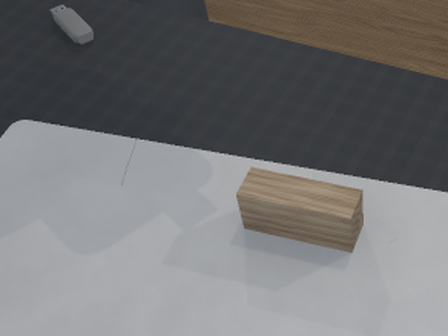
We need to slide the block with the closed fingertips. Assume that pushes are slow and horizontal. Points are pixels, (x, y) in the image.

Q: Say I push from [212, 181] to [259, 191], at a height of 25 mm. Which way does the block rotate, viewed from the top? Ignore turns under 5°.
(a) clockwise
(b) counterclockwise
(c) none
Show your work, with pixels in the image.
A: In the image, it goes mostly right.
The center of mass is at [301, 209]. Projected to the push's height, it's at [300, 200].
The push's line passes through the center of mass.
Pushing right, through the center of mass, slides it with almost no turn.
Answer: c
